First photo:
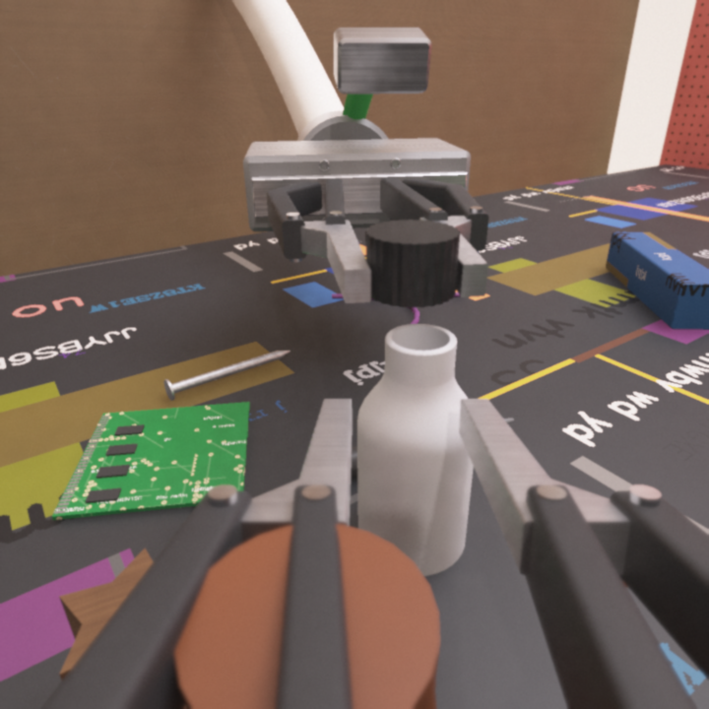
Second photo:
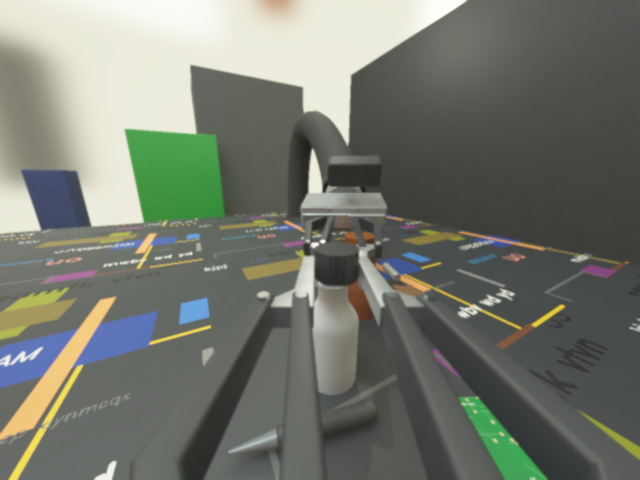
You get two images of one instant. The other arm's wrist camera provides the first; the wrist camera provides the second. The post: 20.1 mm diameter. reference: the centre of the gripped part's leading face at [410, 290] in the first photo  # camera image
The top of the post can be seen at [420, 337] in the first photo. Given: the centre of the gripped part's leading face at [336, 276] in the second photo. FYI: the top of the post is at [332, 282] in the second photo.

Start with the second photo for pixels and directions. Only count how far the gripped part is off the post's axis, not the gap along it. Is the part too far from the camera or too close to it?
Too close to the camera, by 11.7 mm.
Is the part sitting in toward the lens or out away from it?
in
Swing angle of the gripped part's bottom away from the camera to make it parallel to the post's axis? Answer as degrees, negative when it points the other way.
0
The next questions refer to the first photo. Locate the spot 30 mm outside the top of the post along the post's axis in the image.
[425, 232]
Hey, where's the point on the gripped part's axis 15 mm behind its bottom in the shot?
[412, 240]
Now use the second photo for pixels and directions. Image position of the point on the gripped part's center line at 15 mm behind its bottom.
[336, 252]
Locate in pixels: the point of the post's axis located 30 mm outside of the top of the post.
[333, 238]
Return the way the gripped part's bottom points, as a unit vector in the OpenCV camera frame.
[0.00, 0.96, 0.26]
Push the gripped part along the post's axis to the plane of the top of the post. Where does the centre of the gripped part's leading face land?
[335, 290]
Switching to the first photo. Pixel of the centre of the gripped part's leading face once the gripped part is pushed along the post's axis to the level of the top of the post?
[409, 321]
